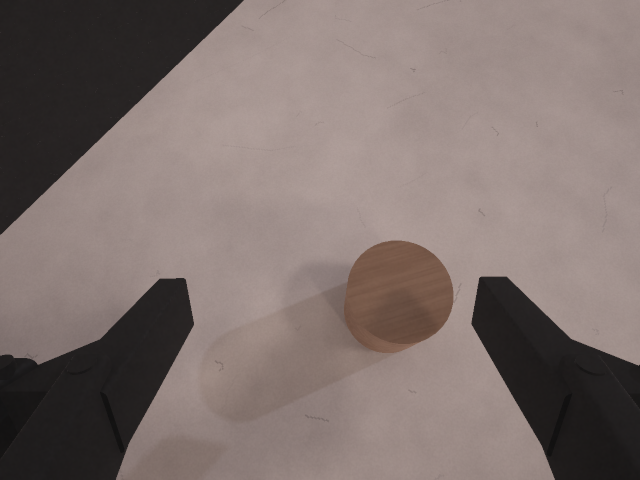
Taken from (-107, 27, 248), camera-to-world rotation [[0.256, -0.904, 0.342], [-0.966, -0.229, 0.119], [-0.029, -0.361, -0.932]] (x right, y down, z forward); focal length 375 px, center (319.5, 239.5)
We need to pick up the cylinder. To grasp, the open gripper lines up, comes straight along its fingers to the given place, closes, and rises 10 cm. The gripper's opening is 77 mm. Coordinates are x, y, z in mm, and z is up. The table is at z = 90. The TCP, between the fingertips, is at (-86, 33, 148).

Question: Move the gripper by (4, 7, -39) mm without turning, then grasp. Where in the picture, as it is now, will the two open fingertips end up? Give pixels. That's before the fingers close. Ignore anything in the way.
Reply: (214, 308) and (420, 307)

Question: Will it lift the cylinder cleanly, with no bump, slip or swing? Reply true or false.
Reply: false

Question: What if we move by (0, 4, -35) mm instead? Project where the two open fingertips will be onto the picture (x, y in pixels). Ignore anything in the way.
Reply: (214, 319) and (429, 319)

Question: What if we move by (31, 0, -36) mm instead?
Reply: (252, 244) and (451, 243)

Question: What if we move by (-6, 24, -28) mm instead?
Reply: (148, 317) and (372, 317)

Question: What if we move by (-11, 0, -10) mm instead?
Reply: (187, 347) and (457, 347)

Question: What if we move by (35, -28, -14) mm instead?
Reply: (323, 231) and (560, 229)

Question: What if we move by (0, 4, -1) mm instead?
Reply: (177, 299) and (458, 298)

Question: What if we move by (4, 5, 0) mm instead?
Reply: (179, 283) and (458, 281)
